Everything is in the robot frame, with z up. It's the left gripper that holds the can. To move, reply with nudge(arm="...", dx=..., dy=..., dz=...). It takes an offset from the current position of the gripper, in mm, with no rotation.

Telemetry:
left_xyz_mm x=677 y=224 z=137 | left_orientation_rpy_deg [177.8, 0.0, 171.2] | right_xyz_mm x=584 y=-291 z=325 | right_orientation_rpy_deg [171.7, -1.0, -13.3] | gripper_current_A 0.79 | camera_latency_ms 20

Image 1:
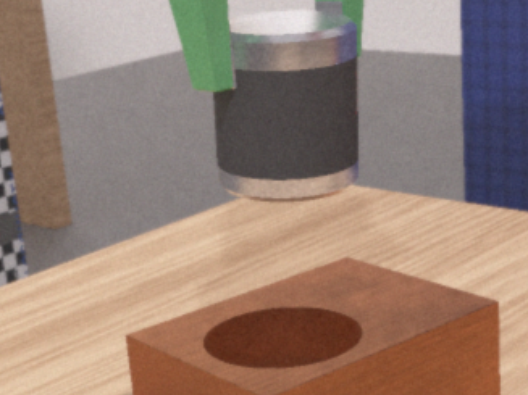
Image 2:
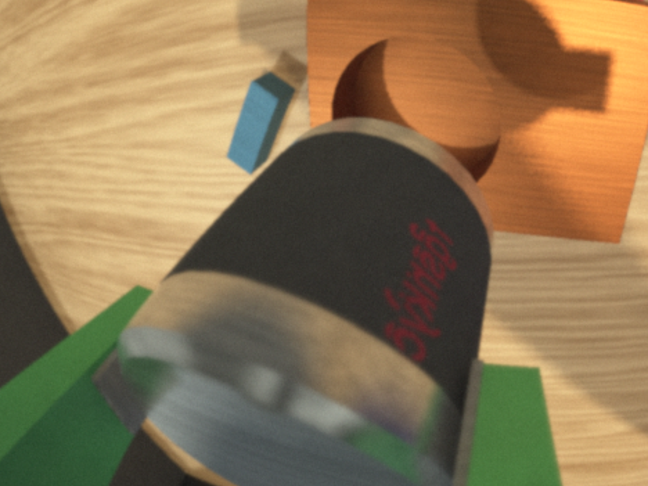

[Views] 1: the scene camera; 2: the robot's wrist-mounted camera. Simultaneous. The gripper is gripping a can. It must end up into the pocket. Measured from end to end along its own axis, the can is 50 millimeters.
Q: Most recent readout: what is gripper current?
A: 0.79 A
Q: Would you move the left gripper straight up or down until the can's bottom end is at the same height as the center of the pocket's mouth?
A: nudge(arm="left", dx=0, dy=0, dz=-50)
